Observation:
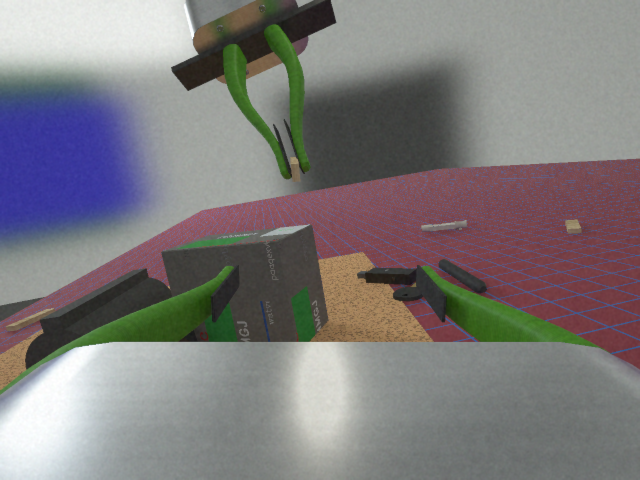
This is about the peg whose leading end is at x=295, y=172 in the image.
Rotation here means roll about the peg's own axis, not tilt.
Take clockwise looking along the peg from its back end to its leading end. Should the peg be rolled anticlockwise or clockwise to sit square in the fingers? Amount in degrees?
Clockwise, 17.9°
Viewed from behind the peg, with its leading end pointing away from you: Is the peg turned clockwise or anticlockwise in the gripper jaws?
Anticlockwise
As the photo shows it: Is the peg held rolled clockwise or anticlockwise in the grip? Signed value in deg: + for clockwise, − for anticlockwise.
+17.9
